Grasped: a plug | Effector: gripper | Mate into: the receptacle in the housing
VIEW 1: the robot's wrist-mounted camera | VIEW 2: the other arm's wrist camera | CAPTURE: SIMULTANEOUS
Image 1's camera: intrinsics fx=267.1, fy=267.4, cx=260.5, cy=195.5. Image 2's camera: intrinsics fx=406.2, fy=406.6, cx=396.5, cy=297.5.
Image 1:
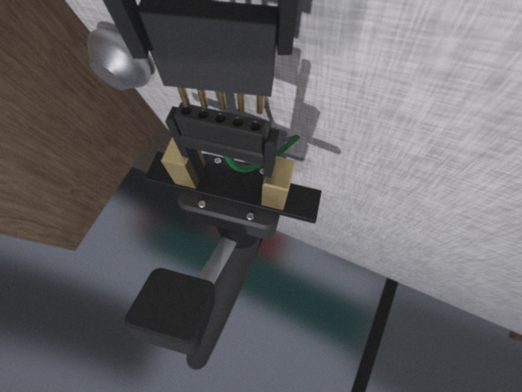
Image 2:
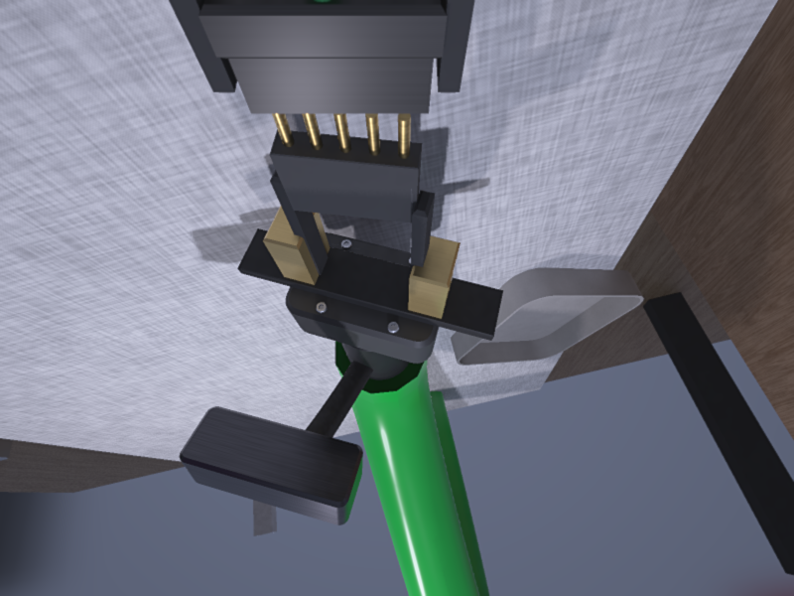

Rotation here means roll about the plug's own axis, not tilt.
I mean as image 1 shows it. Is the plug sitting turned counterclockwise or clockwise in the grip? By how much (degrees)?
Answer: Clockwise, 9°
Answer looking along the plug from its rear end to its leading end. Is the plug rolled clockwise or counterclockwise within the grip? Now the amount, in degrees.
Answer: Clockwise, 9°
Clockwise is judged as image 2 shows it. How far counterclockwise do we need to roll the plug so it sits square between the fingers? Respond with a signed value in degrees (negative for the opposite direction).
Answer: -9
